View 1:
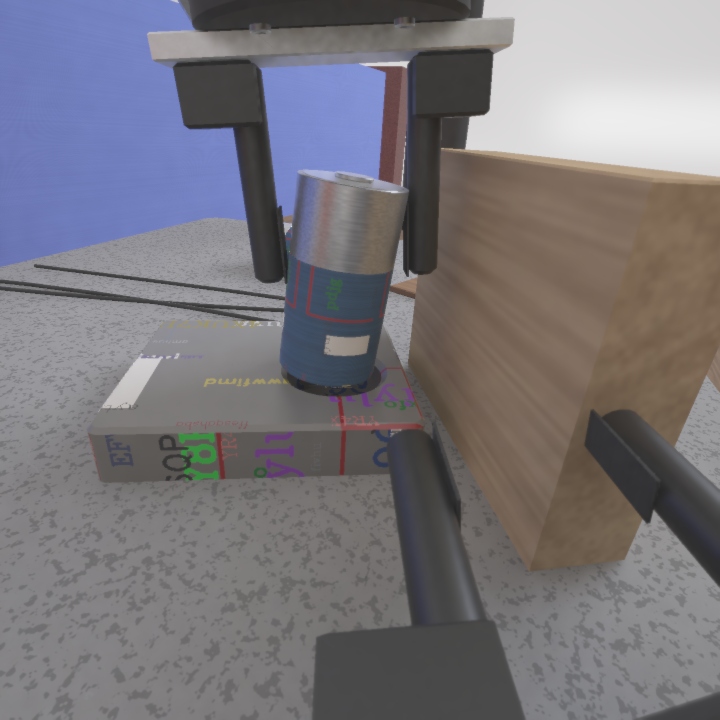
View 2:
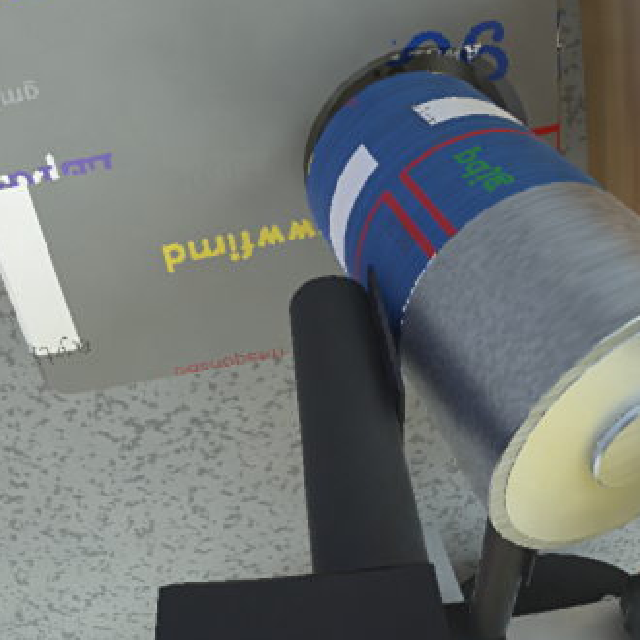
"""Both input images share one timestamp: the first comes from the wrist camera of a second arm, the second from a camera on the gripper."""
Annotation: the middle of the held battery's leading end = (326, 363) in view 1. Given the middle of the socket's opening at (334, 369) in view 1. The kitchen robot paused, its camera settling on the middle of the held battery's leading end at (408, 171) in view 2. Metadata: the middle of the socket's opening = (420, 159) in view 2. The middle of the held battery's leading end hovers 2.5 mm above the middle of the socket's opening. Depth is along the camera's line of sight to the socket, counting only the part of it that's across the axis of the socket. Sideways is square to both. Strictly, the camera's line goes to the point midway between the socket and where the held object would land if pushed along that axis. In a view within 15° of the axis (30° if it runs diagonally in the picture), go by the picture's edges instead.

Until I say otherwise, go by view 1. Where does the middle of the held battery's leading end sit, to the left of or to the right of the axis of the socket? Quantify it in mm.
3 mm left
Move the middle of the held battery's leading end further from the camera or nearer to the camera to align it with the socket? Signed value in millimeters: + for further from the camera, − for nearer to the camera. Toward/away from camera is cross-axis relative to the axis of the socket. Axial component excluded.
0
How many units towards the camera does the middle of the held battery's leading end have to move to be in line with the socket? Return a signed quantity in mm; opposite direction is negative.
0
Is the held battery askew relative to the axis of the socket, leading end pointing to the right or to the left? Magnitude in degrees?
6° left
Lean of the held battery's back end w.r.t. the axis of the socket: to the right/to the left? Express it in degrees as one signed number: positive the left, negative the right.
-6
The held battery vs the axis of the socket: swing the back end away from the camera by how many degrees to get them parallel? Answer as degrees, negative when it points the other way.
0
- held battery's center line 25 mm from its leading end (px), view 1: (336, 295)
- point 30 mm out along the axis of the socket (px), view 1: (337, 287)
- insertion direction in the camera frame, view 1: [-0.05, 0.89, 0.45]
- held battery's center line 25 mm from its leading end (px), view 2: (480, 253)
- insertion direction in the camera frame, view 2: [-0.13, -0.42, 0.90]
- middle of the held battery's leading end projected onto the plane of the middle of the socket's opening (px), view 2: (403, 164)
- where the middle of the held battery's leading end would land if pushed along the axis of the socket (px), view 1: (326, 369)
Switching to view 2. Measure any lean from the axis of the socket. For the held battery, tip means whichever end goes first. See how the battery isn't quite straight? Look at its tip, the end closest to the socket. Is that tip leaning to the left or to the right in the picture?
Left
